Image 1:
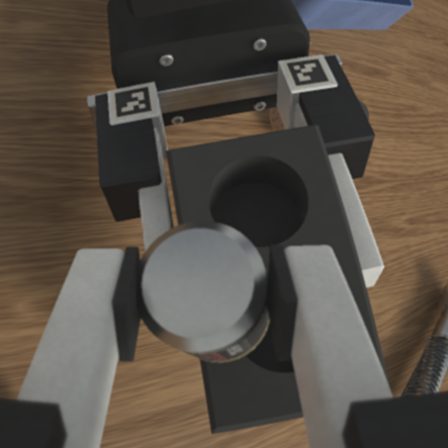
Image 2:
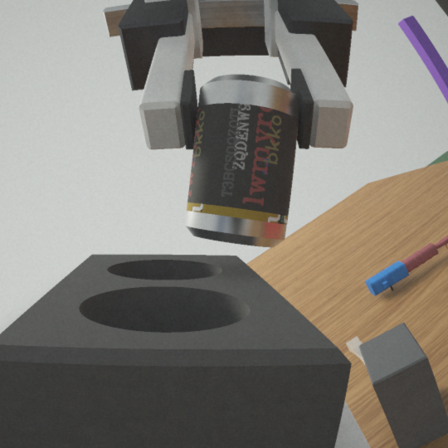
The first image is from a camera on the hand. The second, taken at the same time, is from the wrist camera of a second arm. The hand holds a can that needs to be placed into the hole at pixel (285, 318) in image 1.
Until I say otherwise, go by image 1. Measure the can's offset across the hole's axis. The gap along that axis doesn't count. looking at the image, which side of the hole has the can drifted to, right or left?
left

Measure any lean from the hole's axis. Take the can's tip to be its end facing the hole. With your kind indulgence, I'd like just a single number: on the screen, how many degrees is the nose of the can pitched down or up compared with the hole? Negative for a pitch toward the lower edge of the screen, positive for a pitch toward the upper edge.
+2°

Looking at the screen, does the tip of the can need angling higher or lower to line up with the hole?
Lower

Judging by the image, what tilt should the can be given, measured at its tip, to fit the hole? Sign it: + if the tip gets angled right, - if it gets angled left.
-6°

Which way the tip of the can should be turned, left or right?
It should be turned to the left.

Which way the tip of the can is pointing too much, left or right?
It points too much to the right.
